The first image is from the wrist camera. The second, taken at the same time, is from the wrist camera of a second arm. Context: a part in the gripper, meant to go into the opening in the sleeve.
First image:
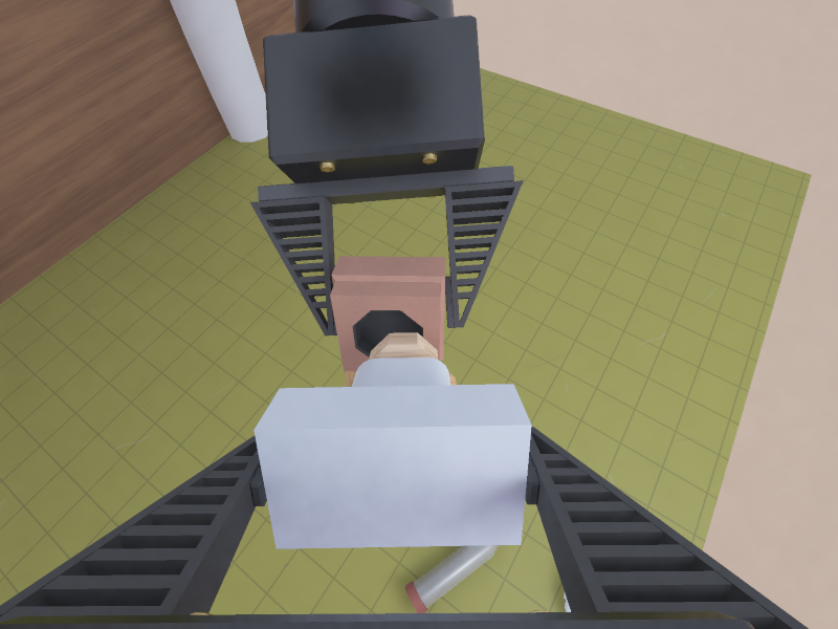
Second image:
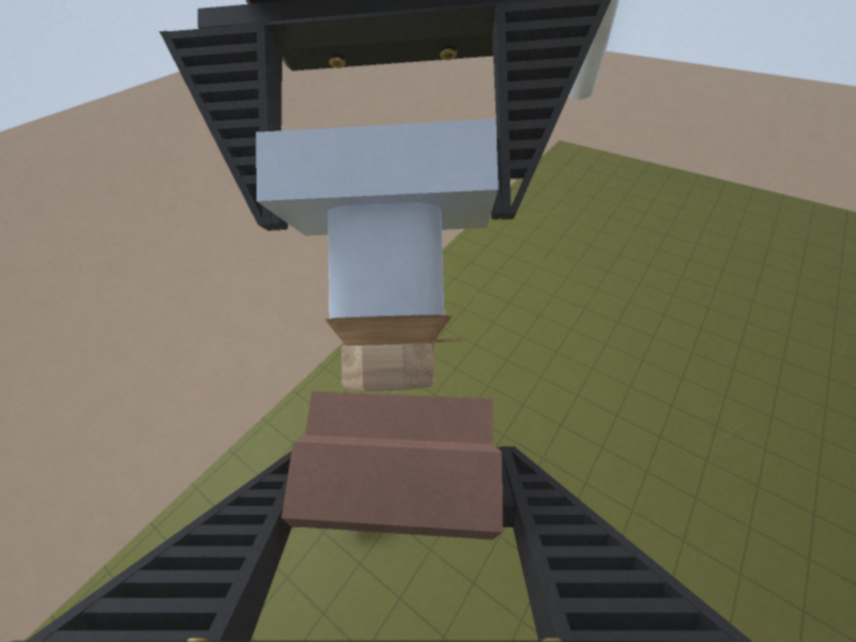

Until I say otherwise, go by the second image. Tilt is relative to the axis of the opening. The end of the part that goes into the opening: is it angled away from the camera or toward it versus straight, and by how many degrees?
Away from the camera, 17°
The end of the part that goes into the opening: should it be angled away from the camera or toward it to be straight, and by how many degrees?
Toward the camera, 17°
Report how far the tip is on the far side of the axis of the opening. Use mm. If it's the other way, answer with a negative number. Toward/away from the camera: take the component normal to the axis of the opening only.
+5.8
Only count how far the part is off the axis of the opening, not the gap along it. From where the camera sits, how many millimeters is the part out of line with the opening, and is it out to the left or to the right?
5.1 mm, to the left
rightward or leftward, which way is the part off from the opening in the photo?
leftward
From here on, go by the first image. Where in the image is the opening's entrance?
(388, 338)
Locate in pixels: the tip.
(404, 361)
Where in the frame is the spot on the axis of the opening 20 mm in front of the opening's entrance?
(381, 381)
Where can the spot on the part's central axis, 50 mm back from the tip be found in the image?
(397, 462)
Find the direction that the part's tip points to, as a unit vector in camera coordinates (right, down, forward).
[0.00, -0.34, 0.94]
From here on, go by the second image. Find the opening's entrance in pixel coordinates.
(410, 408)
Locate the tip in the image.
(390, 385)
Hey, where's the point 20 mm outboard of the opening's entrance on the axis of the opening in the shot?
(415, 327)
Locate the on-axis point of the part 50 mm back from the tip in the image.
(385, 189)
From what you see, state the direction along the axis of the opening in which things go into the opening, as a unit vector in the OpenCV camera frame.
[-0.05, 0.94, -0.34]
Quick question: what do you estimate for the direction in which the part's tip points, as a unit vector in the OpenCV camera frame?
[0.03, 1.00, -0.05]
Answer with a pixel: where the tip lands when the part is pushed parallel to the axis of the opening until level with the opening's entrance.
(388, 410)
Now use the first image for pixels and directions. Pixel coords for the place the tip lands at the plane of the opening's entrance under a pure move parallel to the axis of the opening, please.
(406, 349)
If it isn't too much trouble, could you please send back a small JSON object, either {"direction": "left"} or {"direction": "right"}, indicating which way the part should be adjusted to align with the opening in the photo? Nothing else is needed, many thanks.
{"direction": "left"}
